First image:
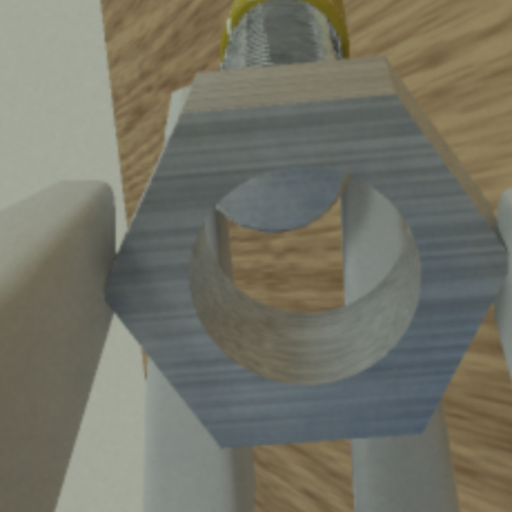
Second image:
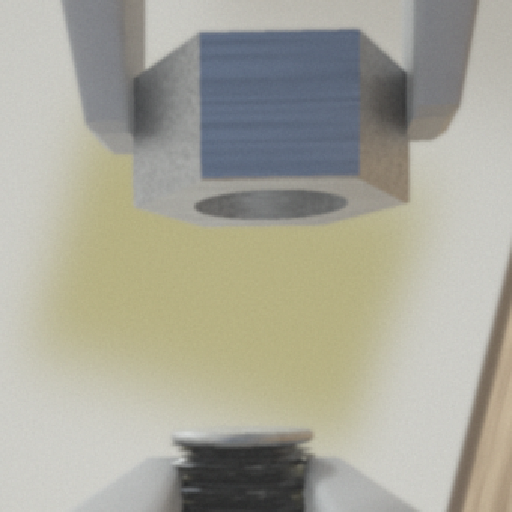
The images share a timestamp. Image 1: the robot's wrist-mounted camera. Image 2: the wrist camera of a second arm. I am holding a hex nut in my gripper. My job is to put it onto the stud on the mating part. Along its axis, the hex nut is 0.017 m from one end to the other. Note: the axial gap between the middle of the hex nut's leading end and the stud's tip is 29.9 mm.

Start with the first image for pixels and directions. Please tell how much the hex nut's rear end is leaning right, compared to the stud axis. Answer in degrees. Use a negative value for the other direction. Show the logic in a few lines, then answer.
Leading end at (305, 217)
10 mm back along its center line: (305, 251)
If it were straight, that would be at (305, 251)
The difference has a component of 0.0 px right
At about 10.65 px/mm, that's 0.0 / 10.65 = 0.0 mm
Its rear end leans asin(0.0 / 10) = 0° that way
So: 0
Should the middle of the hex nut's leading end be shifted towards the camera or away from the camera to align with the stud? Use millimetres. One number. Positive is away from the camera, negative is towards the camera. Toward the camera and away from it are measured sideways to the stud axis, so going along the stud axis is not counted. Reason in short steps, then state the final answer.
The first image: leading end at (305, 217), stud at (273, 160)
The second image: leading end at (270, 206), stud at (241, 429)
Let g be the gap along the axis, d the offset away from the first image's camera, and s the offset to the right in the first image
s ≈ 3.9 mm
In the first image it looks 5.5 mm out along the axis: 0.27 g + 0.96 d - 0.04 s = 5.5
In the second image it looks 30.0 mm out along the axis: 1.0 g - 0.05 d - 0.01 s = 30.0
Solving: g = 29.9 mm, d = -2.5 mm
So: 2.5
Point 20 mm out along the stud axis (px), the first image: (268, 210)
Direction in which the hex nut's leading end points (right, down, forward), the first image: [0.06, -0.25, 0.97]
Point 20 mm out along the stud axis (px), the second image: (240, 278)
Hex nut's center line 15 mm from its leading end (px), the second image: (269, 92)
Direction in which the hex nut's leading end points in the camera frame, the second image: [0.01, 1.00, 0.04]
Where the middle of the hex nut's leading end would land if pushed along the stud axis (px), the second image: (272, 428)
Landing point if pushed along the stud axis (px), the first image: (306, 141)
